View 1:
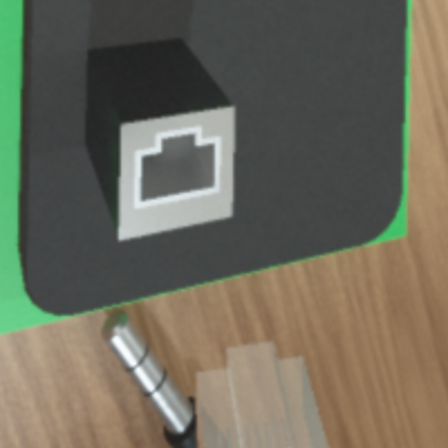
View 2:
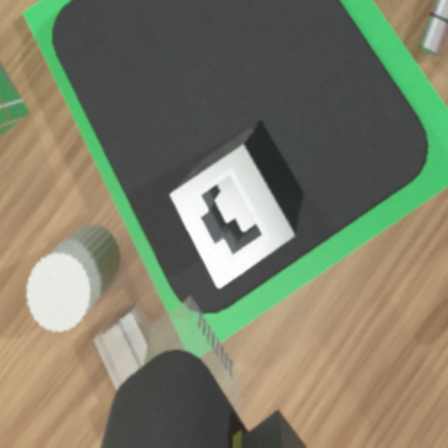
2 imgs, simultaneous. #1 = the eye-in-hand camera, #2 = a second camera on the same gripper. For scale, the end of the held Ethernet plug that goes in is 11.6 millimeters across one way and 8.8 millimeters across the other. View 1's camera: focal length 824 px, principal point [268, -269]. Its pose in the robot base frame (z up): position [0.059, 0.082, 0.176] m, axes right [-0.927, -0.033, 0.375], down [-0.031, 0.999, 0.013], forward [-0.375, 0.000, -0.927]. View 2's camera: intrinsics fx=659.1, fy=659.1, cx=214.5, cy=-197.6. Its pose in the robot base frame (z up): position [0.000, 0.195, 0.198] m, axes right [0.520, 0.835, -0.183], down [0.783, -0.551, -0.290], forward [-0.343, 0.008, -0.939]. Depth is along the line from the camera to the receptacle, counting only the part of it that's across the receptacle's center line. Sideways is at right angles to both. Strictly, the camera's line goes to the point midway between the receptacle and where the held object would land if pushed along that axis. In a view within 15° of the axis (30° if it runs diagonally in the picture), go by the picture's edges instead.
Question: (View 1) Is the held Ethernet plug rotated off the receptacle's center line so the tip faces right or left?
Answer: right
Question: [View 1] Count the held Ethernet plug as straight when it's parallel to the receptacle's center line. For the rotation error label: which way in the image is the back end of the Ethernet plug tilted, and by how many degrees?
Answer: Left, 11°
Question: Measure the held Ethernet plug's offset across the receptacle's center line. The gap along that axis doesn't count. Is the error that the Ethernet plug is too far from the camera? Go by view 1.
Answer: No
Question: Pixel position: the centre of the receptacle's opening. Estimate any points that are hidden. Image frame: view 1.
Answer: [178, 171]
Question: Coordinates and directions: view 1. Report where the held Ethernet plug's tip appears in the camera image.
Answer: [249, 391]
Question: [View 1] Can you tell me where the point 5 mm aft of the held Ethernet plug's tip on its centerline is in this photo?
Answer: [257, 432]
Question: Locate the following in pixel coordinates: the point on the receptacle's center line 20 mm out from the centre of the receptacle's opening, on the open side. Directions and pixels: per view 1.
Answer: [217, 245]
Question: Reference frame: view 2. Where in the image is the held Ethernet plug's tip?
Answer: [196, 349]
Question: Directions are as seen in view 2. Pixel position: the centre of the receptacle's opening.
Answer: [231, 214]
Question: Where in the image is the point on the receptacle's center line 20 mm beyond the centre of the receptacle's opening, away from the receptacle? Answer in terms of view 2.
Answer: [212, 248]
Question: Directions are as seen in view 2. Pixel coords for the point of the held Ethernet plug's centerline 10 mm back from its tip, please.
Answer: [190, 404]
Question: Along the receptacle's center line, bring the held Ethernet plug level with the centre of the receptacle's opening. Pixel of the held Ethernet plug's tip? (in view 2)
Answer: [243, 238]
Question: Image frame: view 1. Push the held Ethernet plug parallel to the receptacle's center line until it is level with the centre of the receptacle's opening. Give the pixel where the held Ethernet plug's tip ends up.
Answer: [149, 176]
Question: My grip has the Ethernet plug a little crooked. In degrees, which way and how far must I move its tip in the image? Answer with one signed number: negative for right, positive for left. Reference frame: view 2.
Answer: -11°
